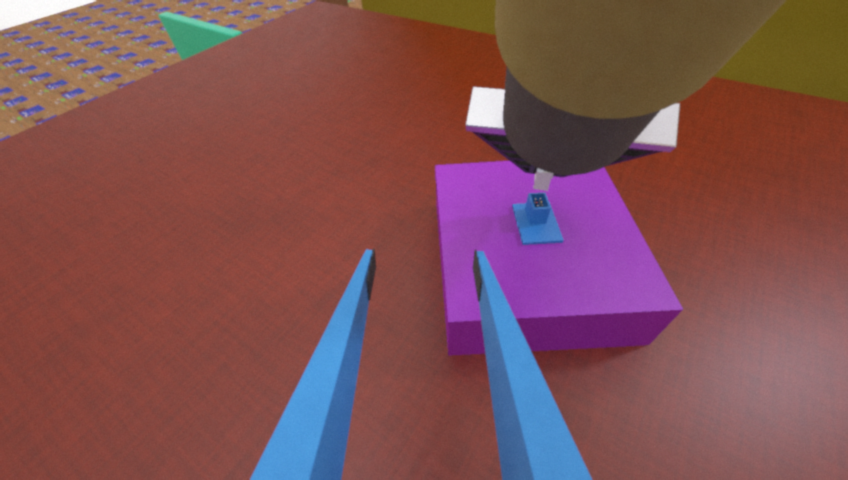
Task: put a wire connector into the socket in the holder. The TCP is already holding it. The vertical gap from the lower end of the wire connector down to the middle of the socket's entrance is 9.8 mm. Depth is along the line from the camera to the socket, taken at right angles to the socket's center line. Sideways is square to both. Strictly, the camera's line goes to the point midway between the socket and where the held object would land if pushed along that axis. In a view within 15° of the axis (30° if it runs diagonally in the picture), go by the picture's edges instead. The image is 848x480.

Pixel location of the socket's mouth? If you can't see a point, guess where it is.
(539, 200)
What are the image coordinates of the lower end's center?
(540, 183)
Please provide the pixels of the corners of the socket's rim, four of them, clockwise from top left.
(530, 194), (544, 193), (548, 206), (534, 207)
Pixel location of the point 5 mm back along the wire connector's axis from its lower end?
(542, 177)
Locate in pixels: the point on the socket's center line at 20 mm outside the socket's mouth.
(545, 175)
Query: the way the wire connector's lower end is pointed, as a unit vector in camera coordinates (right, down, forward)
[0.05, 0.65, 0.76]
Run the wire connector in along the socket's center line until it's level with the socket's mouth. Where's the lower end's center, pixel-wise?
(537, 195)
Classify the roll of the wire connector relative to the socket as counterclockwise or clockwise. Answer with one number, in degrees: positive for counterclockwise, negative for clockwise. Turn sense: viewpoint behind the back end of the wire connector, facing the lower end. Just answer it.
-16
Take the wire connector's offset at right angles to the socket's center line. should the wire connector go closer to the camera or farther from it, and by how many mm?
closer to the camera, 4.1 mm
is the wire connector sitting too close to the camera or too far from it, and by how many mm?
too far from the camera, 4.1 mm
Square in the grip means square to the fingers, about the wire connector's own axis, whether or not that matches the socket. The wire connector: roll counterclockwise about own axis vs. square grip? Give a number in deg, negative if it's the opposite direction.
0
